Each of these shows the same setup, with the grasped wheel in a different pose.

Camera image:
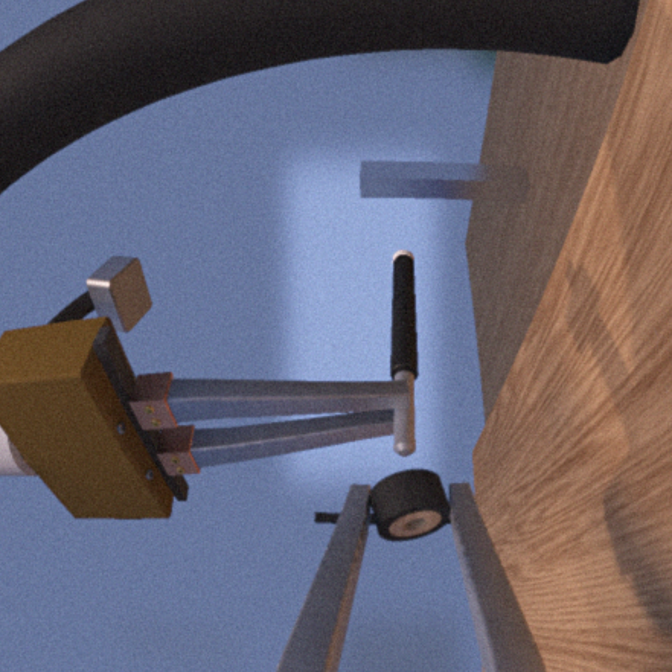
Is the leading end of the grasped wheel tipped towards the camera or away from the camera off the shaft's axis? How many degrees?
Towards, 3 deg

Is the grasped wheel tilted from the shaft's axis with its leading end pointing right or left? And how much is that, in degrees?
Left, 14 deg

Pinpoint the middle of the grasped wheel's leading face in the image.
(404,488)

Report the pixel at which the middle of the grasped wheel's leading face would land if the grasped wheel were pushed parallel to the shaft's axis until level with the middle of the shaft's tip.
(404,458)

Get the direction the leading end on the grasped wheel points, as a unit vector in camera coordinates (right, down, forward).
[-0.23, -0.68, 0.70]

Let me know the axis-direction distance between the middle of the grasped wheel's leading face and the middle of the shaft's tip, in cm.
1.4 cm

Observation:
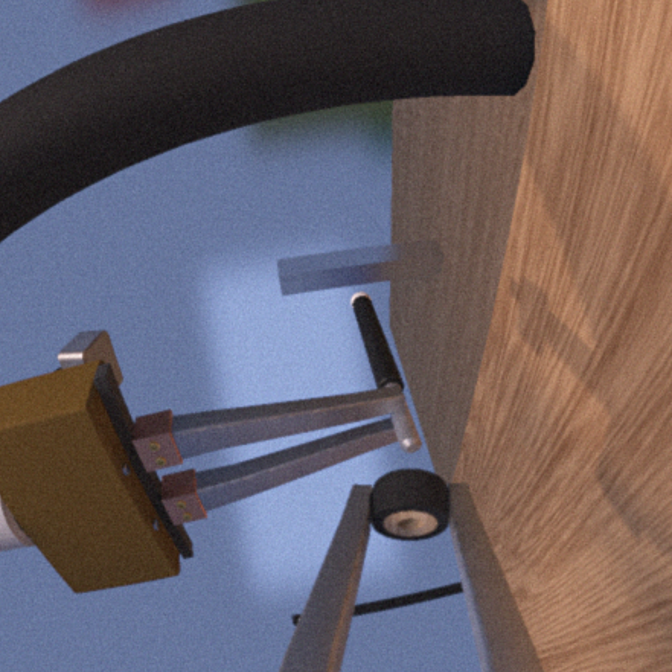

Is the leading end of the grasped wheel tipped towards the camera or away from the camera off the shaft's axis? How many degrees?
Towards, 8 deg

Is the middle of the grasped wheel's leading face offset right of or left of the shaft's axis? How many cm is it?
Left, 0.6 cm

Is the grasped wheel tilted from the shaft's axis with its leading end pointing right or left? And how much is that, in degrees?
Right, 14 deg

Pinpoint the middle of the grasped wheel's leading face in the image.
(409,487)

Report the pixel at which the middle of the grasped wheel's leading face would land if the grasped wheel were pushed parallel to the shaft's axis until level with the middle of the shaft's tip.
(400,456)

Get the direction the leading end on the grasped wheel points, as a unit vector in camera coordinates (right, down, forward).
[0.01, -0.67, 0.75]

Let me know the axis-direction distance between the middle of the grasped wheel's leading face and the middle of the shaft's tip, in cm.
1.9 cm

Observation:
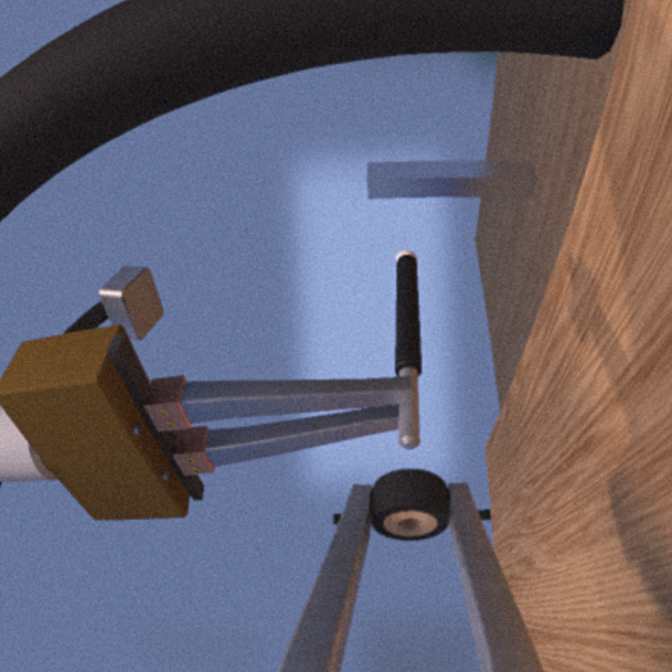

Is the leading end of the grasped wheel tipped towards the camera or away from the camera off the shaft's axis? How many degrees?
0 deg

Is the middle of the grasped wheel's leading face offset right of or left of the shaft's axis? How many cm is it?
0.0 cm

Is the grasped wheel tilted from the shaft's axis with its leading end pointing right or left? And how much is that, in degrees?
0 deg

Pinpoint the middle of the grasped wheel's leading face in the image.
(409,487)

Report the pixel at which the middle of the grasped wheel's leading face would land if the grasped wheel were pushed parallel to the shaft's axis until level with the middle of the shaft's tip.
(409,446)

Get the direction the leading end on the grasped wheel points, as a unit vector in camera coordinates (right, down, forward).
[0.01, -0.67, 0.75]

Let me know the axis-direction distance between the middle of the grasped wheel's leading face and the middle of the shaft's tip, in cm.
2.1 cm

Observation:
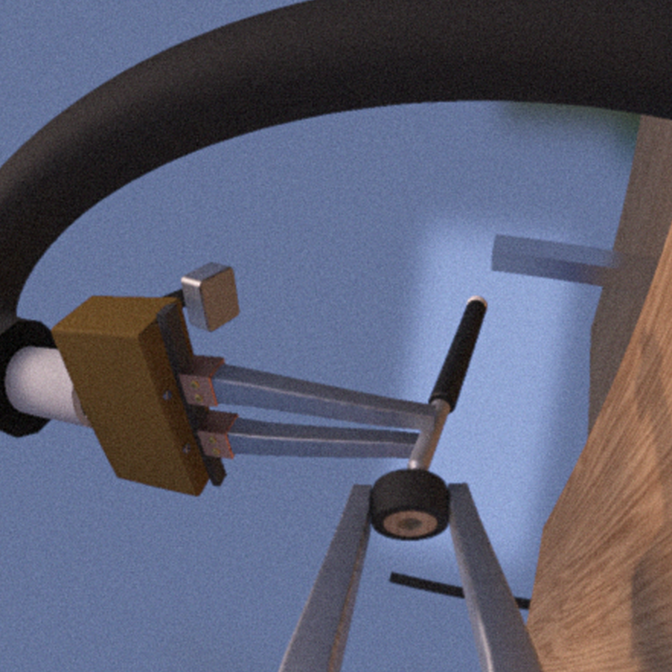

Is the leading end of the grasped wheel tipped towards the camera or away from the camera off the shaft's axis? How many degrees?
Towards, 5 deg

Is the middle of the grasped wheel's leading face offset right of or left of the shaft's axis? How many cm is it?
0.0 cm

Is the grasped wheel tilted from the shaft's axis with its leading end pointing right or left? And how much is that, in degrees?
Left, 18 deg

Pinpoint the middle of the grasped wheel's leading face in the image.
(409,487)

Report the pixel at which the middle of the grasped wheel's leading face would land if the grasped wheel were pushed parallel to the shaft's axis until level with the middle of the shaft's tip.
(415,472)

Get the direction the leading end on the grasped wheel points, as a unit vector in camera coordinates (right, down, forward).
[0.01, -0.67, 0.75]

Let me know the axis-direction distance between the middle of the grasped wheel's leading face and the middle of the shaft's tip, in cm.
0.9 cm

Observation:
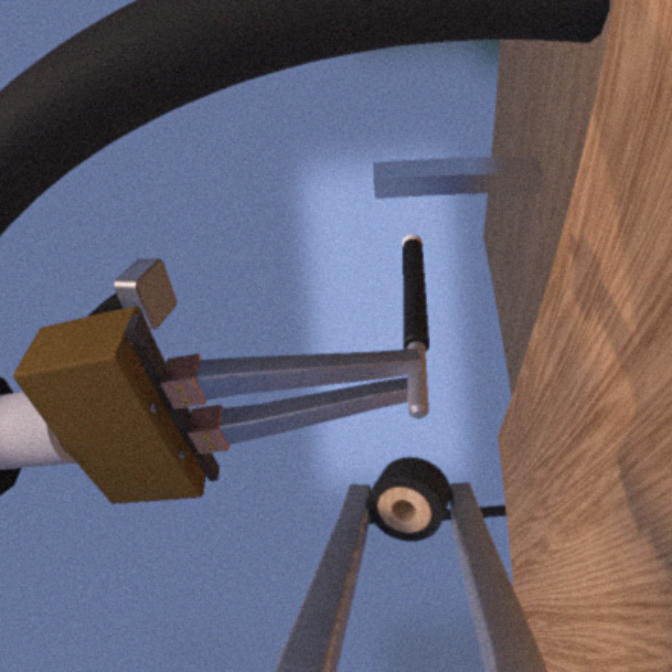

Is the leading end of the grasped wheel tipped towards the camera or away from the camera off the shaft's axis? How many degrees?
Away, 26 deg

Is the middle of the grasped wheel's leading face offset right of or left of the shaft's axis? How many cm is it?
Left, 0.2 cm

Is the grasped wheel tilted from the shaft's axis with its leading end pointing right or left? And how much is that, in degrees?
Right, 15 deg

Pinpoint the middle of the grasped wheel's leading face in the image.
(415,488)

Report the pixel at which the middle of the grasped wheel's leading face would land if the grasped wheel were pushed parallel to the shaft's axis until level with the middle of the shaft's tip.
(413,423)

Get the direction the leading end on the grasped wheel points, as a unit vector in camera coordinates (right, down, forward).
[0.28, -0.27, 0.92]

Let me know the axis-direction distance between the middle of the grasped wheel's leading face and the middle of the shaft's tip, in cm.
3.4 cm

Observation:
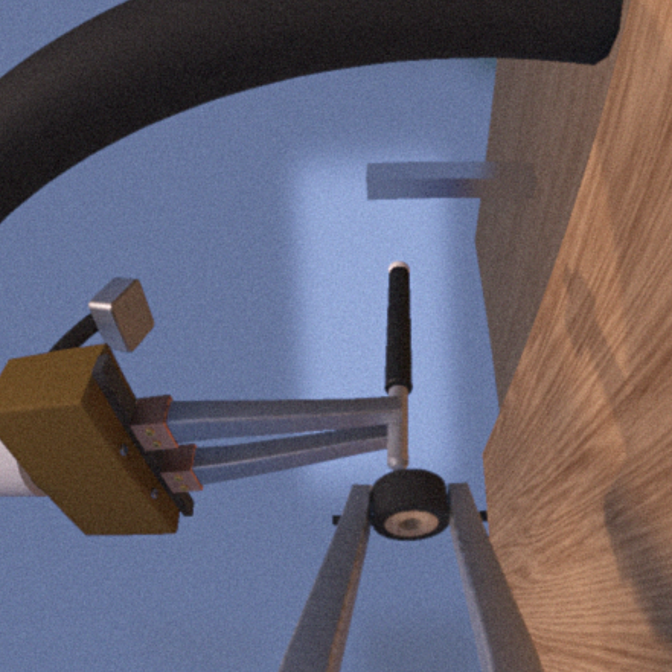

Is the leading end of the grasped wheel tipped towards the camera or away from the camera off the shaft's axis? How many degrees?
0 deg

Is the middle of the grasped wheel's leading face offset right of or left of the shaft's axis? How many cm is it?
Right, 0.5 cm

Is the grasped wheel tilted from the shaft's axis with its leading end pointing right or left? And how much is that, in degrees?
Left, 3 deg

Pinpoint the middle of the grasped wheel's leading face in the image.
(409,487)

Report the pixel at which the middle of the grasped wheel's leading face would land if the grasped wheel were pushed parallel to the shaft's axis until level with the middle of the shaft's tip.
(408,463)

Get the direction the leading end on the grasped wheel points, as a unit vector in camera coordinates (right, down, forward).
[-0.04, -0.67, 0.75]

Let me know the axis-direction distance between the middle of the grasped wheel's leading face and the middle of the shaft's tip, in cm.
1.2 cm

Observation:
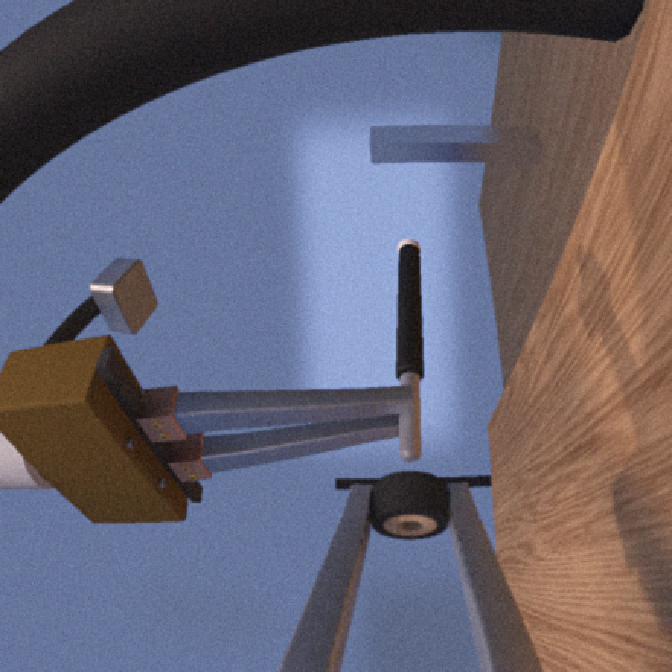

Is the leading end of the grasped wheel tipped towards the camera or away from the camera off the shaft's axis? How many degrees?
0 deg

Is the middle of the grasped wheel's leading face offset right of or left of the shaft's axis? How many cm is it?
0.0 cm

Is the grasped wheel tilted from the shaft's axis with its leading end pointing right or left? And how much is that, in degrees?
0 deg

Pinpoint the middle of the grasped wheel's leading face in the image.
(410,487)

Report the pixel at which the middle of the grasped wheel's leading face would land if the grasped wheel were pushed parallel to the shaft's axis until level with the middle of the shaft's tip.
(410,459)

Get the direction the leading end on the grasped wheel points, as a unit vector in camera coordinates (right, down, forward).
[0.01, -0.72, 0.69]

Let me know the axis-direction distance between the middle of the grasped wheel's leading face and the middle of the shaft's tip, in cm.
1.3 cm

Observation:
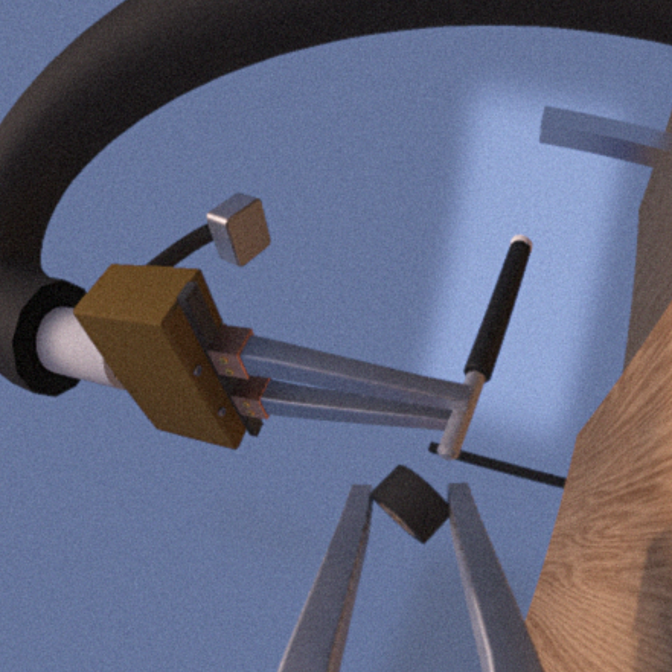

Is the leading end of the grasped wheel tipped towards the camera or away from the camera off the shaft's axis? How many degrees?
Towards, 12 deg

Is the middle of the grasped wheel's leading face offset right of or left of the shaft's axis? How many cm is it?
Left, 0.3 cm

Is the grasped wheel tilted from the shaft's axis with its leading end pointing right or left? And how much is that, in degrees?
Right, 21 deg

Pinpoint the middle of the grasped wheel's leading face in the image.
(425,489)

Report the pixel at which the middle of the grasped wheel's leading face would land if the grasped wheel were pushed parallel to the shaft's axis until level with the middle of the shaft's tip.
(439,453)

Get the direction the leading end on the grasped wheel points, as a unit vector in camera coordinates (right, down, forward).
[0.69, -0.65, 0.32]

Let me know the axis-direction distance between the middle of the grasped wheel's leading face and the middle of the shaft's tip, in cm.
1.7 cm
